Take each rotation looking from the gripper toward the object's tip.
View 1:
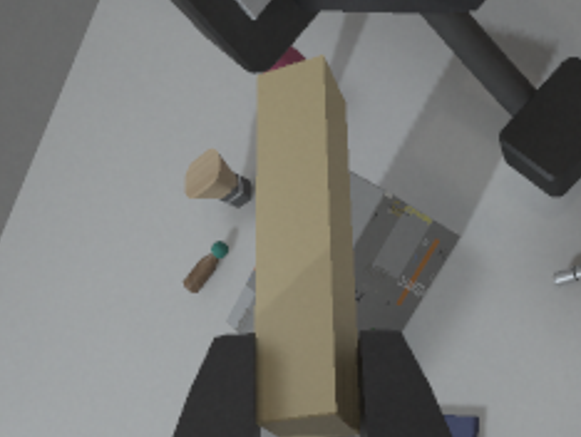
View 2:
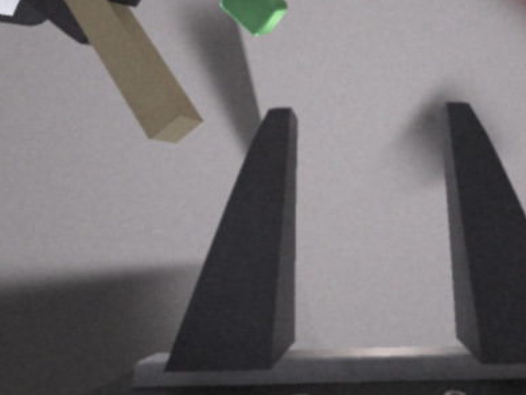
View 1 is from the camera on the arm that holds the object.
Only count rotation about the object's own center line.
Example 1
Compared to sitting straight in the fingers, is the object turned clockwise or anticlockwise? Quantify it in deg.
Anticlockwise, 20°
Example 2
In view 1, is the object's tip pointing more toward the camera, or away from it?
Away
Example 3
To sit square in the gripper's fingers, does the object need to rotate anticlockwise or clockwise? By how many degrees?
Clockwise, 20°
